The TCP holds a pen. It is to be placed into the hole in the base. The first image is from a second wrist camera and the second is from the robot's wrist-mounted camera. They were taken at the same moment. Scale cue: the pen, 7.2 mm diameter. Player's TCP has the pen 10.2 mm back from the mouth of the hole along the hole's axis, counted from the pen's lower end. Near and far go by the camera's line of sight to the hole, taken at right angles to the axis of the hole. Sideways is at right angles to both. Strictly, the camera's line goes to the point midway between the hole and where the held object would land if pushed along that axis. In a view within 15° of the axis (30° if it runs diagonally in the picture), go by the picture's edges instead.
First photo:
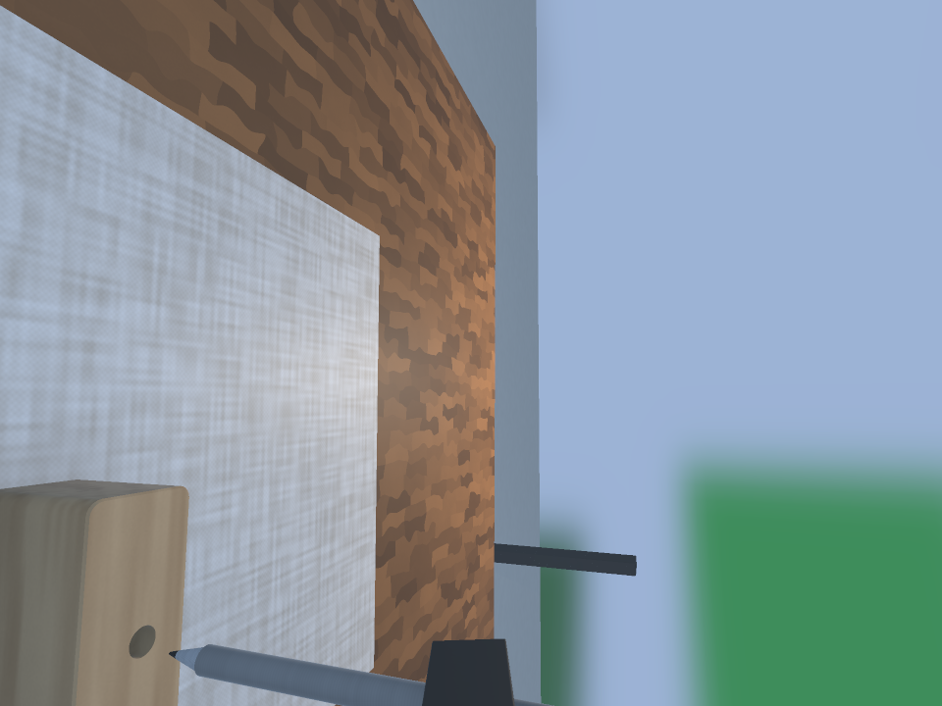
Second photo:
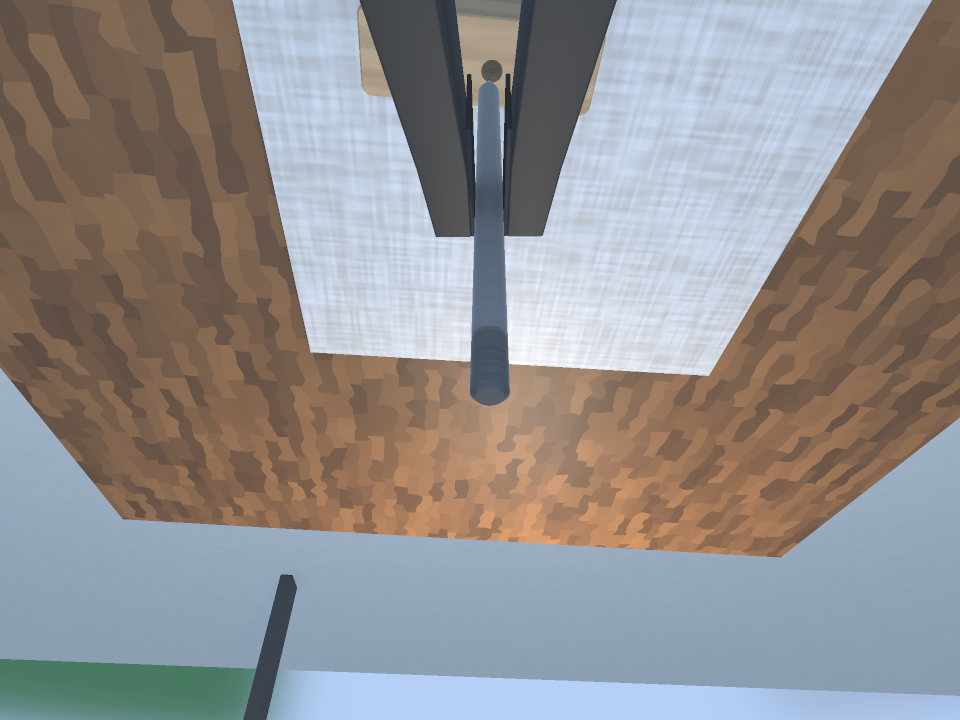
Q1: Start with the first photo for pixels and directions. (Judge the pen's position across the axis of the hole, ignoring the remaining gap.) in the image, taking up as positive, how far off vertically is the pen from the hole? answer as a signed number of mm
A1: -1.4 mm

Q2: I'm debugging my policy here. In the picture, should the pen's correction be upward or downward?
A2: Upward
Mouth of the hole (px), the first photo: [142, 641]
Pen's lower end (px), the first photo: [170, 653]
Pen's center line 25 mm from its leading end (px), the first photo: [247, 668]
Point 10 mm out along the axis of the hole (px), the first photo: [171, 647]
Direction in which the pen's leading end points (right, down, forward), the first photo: [-0.95, 0.03, 0.32]
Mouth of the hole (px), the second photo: [491, 71]
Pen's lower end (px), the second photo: [488, 80]
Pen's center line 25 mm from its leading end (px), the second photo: [488, 109]
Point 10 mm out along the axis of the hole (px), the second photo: [492, 81]
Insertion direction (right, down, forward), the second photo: [0.01, -0.74, 0.68]
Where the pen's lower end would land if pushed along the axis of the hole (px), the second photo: [488, 69]
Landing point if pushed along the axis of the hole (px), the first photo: [140, 647]
